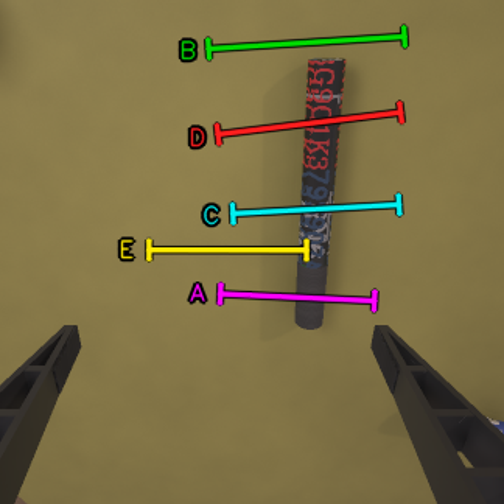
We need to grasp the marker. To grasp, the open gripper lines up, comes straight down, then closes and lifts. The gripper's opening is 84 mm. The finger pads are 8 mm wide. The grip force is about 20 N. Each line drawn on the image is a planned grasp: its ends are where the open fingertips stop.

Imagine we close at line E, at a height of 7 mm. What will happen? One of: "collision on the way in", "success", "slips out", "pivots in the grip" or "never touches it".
collision on the way in
